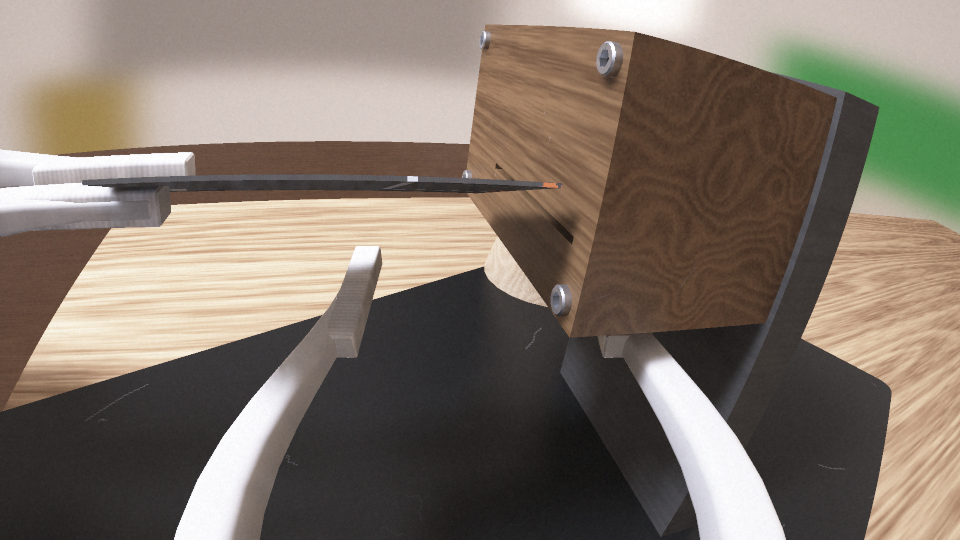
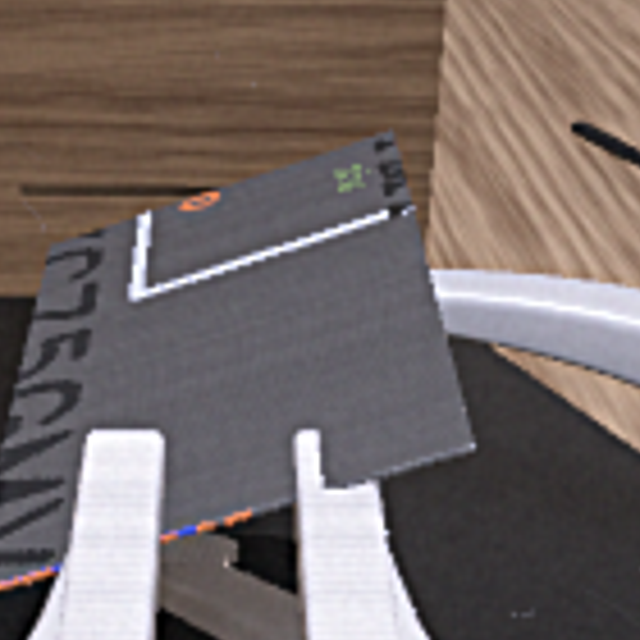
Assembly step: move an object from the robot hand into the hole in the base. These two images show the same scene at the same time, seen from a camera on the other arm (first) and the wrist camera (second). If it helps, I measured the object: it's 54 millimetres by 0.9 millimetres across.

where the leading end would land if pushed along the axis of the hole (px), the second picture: [219, 177]
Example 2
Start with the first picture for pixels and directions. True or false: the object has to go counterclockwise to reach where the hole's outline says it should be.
False.
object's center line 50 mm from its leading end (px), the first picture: [290, 184]
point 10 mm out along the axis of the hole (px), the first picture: [487, 193]
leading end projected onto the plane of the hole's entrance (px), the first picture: [532, 190]
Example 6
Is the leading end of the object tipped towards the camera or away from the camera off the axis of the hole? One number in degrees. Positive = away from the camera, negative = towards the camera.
1
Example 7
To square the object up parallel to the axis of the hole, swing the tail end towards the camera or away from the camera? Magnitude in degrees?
away, 1°
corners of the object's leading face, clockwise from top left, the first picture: [478, 190], [560, 183], [559, 188], [478, 193]
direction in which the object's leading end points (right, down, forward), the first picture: [0.95, -0.01, 0.30]
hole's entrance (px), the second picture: [200, 191]
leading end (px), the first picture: [511, 189]
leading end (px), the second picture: [218, 191]
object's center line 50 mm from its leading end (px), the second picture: [216, 353]
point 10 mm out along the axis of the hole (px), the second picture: [197, 218]
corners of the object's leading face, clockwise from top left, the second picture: [58, 242], [383, 132], [385, 138], [60, 247]
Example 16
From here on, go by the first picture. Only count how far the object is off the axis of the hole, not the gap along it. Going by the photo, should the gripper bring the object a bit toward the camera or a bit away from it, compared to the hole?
A bit away from the camera, 3.5 mm.
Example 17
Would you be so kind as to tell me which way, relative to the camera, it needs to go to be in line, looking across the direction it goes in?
Away from the camera
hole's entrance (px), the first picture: [526, 195]
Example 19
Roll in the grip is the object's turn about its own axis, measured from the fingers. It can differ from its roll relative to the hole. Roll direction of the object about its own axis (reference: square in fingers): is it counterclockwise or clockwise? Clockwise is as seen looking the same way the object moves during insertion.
counterclockwise
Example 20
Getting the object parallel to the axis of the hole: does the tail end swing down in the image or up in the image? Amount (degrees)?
0°
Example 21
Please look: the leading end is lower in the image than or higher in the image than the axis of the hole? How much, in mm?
higher, 1.3 mm
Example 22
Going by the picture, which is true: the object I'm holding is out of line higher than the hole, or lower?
higher
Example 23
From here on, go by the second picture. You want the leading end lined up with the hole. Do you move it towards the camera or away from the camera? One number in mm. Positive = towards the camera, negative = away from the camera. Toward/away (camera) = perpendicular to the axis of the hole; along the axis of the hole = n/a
-2.6
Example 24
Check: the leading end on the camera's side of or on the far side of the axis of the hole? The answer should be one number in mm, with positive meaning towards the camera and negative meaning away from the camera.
2.6
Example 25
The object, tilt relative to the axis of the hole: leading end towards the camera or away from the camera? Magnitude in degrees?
0°
